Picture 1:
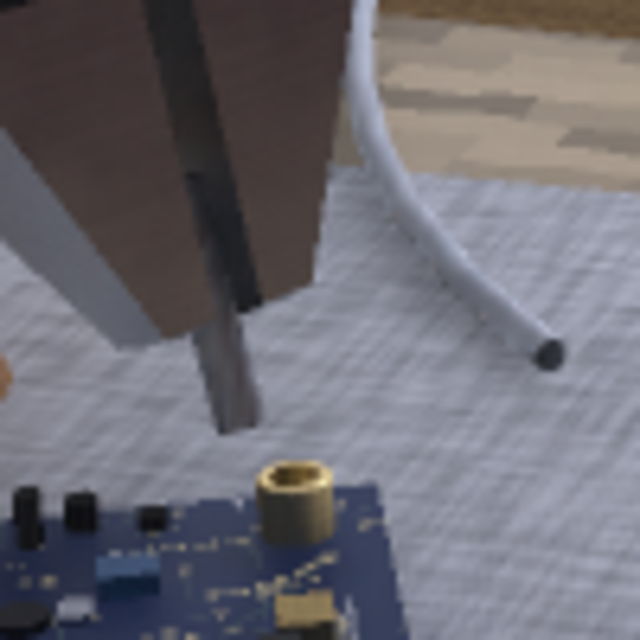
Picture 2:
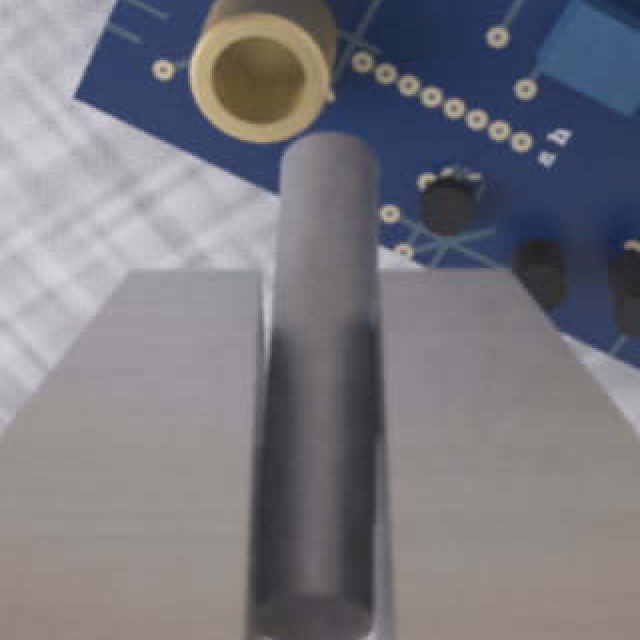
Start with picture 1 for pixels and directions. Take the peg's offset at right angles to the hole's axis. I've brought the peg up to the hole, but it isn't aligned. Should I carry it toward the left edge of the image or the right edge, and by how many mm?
The right edge, 6.9 mm
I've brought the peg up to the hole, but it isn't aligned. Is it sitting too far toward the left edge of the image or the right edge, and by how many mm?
The left edge, 6.9 mm
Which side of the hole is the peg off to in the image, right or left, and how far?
Left, 6.9 mm
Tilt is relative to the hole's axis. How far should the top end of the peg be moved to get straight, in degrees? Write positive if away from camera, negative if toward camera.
-16°
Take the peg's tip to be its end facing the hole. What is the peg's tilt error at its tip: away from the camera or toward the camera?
The tip is off by 16° toward the camera.
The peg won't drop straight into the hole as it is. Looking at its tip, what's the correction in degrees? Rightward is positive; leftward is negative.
-12°
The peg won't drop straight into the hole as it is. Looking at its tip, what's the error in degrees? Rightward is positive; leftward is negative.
+12°
